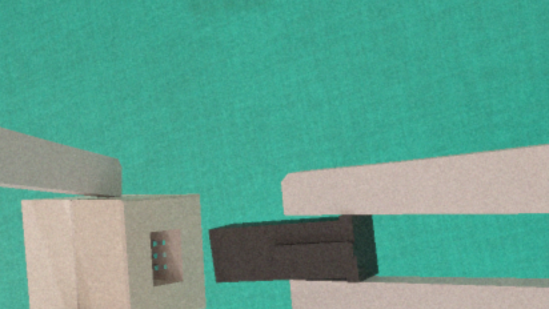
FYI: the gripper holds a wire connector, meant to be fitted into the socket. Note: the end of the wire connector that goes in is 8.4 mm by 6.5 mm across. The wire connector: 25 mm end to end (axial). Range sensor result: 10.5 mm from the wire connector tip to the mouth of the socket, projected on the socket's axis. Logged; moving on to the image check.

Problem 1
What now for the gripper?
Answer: Swing the wire connector's back end 4.3 degrees toward the bottom of the picture and 6.6 degrees toward the viewer, pivoting on its leading end. Roll it 3.9 degrees clockwise, as seen from its back end. Shift the wire connector 1.0 mm toward the bottom of the picture and 1.5 mm toward the viewer. Then push it straight in.
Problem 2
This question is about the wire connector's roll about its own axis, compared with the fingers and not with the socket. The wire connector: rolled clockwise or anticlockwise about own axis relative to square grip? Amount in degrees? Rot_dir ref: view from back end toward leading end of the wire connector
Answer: 0.2 degrees clockwise
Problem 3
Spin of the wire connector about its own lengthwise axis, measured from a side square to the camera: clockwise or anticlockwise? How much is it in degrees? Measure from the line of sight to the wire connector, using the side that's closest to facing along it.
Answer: 8.0 degrees anticlockwise
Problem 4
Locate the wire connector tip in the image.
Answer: (222,252)
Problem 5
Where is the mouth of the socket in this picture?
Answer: (167,257)
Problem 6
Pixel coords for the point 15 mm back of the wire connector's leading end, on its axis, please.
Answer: (305,248)
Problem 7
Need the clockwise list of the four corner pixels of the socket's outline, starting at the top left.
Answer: (149,232), (180,228), (183,281), (153,286)
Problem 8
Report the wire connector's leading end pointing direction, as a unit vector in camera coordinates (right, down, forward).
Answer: [-0.92, 0.04, 0.40]
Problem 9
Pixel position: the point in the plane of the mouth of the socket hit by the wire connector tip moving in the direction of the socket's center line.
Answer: (173,251)
